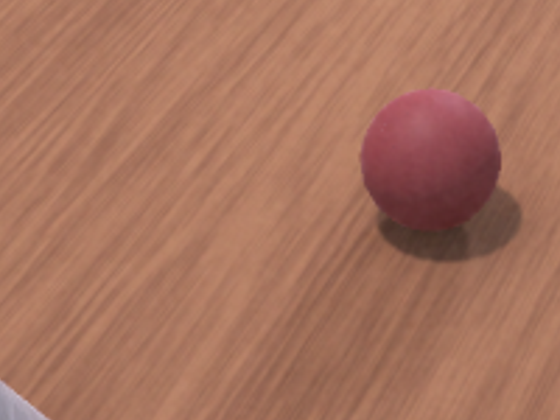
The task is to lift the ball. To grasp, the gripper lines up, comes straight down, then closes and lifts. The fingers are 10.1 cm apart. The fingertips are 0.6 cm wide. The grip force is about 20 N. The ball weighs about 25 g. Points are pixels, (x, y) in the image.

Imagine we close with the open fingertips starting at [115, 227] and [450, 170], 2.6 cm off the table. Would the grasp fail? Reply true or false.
true
